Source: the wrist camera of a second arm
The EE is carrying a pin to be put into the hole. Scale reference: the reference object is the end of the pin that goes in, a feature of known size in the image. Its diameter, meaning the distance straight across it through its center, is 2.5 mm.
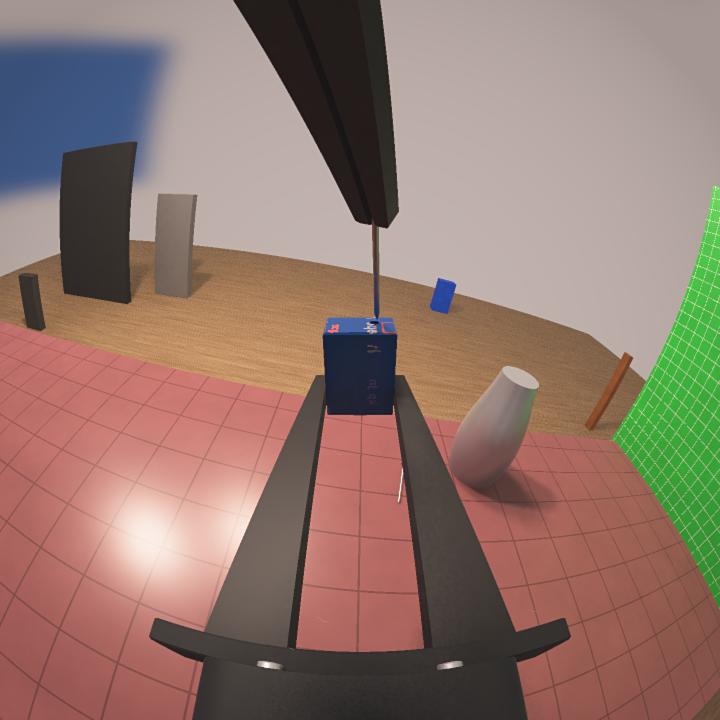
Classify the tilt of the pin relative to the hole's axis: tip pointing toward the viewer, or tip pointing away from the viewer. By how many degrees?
20° away
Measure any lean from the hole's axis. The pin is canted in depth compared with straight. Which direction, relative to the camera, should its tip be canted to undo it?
Toward the camera
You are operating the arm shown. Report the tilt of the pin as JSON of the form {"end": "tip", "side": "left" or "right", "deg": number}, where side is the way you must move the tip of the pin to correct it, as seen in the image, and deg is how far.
{"end": "tip", "side": "left", "deg": 2}
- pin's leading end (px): [377, 319]
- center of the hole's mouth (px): [374, 322]
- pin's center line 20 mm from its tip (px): [376, 282]
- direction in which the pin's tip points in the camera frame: [0.05, 0.68, 0.73]
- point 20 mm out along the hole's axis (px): [375, 278]
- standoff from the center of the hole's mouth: 1.2 mm
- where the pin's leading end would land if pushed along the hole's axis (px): [377, 322]
